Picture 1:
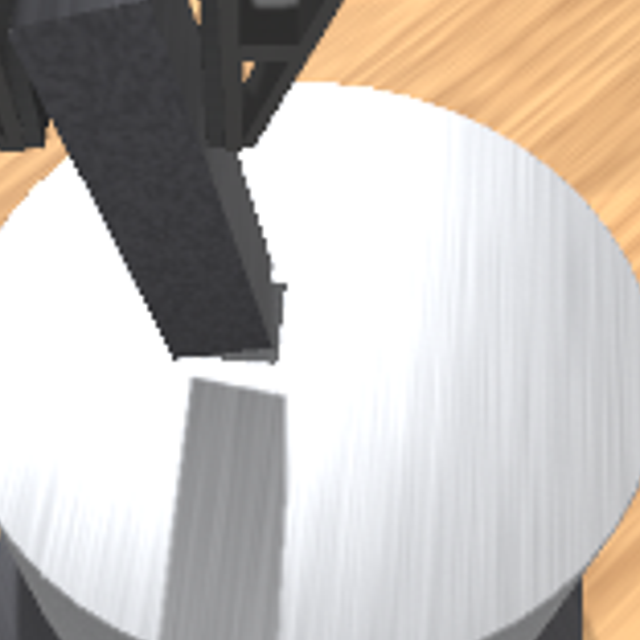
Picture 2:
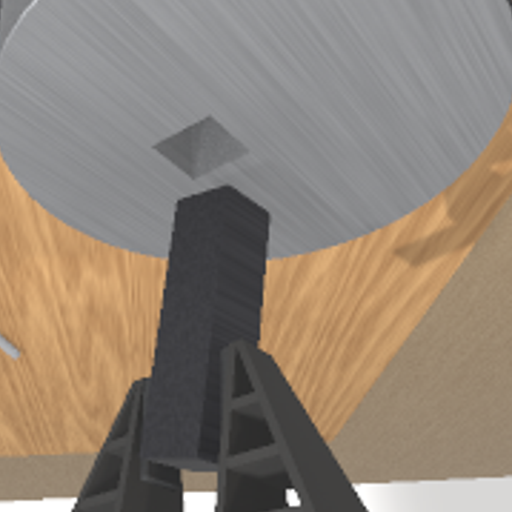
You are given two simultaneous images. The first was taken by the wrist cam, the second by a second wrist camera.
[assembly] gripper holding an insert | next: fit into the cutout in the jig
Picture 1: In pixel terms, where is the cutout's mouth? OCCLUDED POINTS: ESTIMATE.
x=233, y=318
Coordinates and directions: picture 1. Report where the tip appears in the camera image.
x=224, y=314
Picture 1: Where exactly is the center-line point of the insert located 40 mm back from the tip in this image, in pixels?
x=125, y=68
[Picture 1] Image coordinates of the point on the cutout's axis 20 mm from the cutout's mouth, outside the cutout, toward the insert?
x=229, y=223
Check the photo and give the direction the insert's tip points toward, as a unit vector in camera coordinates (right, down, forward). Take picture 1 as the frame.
[0.24, 0.39, 0.89]
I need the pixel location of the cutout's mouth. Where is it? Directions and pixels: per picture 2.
x=201, y=149
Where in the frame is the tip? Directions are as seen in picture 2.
x=224, y=205
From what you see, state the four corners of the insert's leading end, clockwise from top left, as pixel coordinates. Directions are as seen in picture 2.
x=180, y=199, x=228, y=183, x=267, y=211, x=219, y=223
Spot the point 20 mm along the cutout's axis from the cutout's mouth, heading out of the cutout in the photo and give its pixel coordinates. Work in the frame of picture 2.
x=208, y=231
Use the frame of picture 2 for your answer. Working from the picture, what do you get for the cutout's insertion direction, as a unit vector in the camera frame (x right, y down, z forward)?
[-0.06, -0.84, 0.53]
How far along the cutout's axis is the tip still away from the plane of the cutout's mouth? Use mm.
10 mm
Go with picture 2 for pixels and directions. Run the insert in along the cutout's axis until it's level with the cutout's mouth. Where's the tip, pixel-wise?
x=220, y=165
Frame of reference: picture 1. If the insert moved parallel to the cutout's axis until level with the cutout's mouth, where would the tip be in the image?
x=226, y=358
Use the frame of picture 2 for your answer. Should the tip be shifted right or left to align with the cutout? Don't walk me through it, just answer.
Left
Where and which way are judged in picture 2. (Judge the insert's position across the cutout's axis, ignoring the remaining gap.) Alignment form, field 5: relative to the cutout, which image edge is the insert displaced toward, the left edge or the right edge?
Right edge
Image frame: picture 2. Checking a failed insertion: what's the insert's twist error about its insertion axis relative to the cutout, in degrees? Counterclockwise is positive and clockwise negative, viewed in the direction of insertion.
5°
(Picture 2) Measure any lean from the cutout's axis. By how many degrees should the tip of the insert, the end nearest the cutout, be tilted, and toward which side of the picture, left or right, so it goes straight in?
11° to the left
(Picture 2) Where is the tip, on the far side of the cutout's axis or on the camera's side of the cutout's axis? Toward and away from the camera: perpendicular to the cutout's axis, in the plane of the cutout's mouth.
Far side
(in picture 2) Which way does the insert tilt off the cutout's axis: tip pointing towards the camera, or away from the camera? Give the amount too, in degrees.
Towards, 7°
